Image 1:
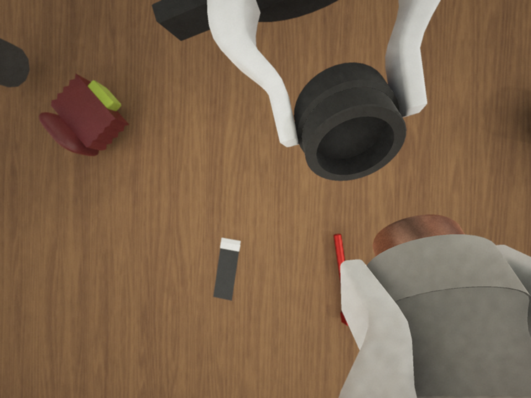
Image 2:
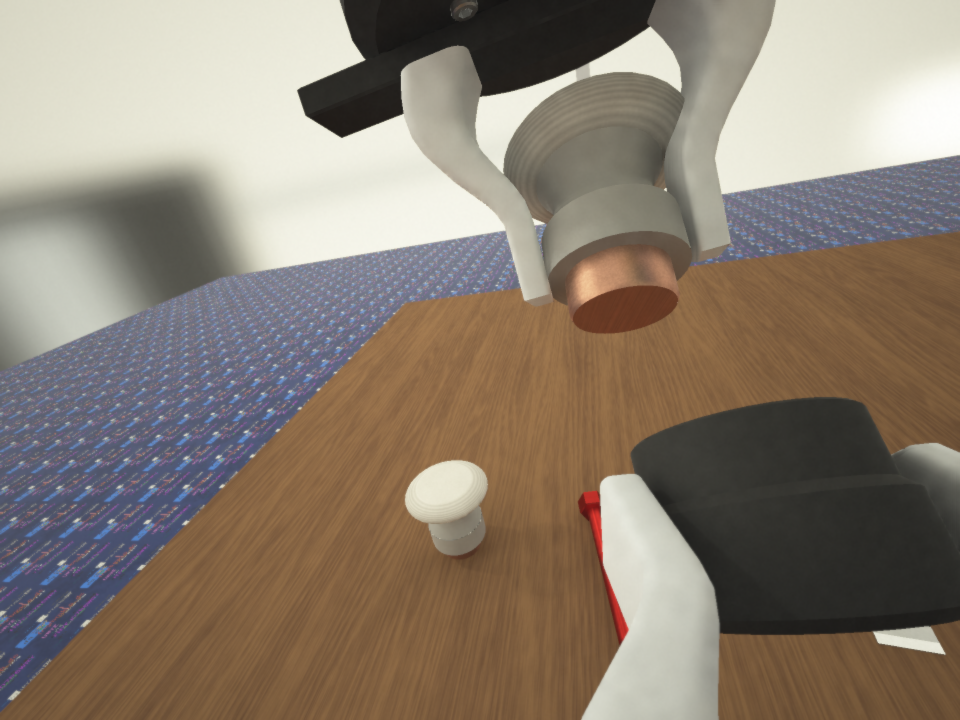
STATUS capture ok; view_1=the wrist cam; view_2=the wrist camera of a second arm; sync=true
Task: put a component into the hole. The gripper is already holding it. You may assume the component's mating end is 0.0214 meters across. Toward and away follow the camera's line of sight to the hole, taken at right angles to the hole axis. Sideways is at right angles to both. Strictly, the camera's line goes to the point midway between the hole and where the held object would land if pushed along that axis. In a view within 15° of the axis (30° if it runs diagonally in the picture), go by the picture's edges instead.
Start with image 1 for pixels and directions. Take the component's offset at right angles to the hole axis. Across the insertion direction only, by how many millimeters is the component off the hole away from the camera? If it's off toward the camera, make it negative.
+10.9 mm
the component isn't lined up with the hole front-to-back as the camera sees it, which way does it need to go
forward, toward the camera
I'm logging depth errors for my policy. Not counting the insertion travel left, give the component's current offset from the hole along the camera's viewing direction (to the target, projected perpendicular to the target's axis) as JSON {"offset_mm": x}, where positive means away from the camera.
{"offset_mm": 10.9}
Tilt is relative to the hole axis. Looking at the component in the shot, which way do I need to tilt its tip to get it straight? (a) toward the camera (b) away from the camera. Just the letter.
a
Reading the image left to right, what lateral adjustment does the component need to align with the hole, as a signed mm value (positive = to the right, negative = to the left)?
-5.5 mm
